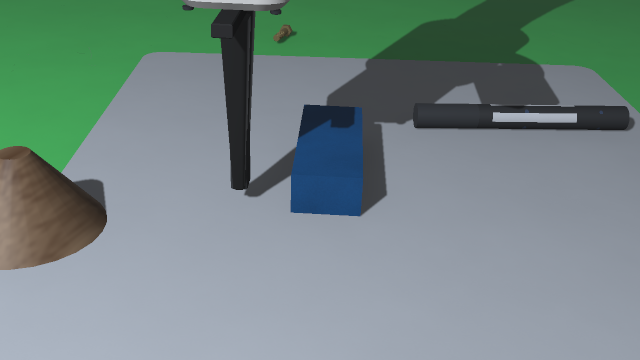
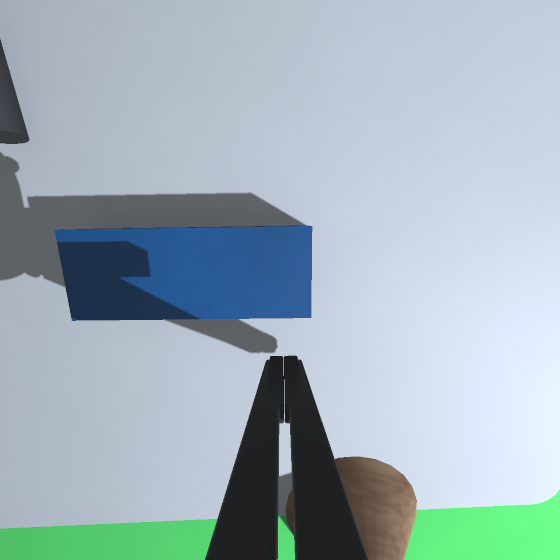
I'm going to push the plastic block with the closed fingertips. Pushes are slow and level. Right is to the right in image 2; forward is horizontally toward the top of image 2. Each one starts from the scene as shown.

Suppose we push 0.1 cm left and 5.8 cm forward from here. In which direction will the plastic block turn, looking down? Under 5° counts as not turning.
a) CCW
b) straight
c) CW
a

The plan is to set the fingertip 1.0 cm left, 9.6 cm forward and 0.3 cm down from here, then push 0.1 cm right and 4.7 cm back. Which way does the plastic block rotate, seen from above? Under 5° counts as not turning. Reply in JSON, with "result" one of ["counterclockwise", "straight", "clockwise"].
{"result": "clockwise"}

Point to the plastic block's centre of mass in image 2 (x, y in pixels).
[196, 270]

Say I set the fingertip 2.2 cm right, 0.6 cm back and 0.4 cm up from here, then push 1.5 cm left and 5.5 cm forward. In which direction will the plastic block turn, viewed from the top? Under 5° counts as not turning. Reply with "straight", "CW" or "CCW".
CCW

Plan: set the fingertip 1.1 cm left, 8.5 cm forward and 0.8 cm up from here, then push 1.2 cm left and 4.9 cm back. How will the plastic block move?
It slides, and turns clockwise by about 25° (seen from above).

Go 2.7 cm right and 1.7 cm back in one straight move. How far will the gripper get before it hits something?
All the way
